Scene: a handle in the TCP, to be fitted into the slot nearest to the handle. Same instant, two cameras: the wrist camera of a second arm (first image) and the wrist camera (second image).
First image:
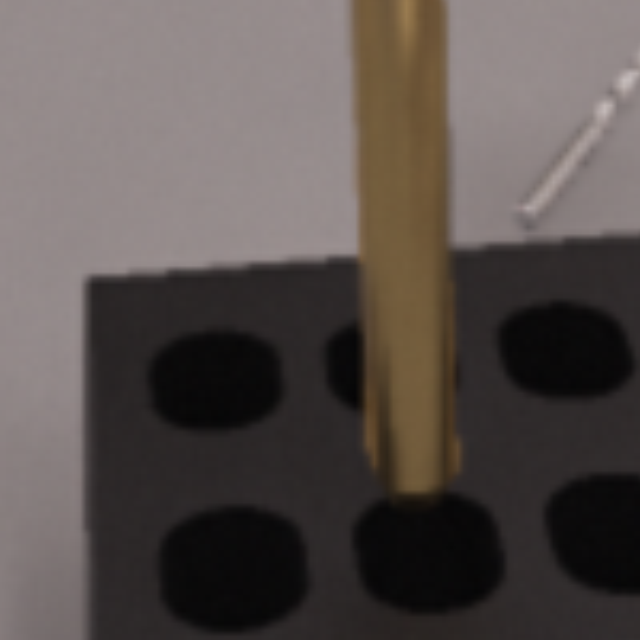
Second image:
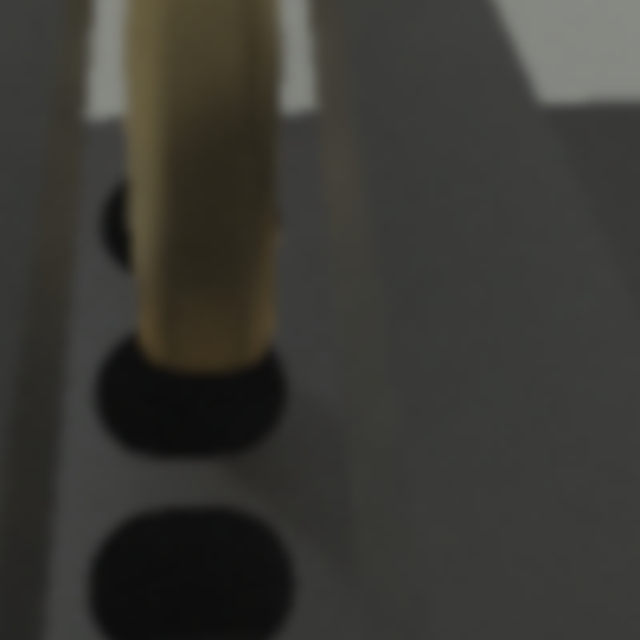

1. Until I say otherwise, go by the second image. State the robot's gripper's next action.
Tilt the handle's top 3° to the left, pivoting on its leading end. Then push it straight in.
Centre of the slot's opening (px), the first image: (428, 549)
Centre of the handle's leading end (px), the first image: (413, 486)
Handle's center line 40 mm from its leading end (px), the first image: (401, 132)
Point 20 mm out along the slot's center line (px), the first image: (425, 391)
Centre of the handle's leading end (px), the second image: (206, 347)
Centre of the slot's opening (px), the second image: (190, 389)
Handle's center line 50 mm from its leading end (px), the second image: (203, 65)
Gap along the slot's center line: 6.7 mm
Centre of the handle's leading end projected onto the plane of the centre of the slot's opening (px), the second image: (209, 377)
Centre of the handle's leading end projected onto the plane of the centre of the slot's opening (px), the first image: (414, 538)
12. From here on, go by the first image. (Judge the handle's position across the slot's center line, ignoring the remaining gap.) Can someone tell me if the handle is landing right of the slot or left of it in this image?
It's landing left of it.
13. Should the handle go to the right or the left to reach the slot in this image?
The right
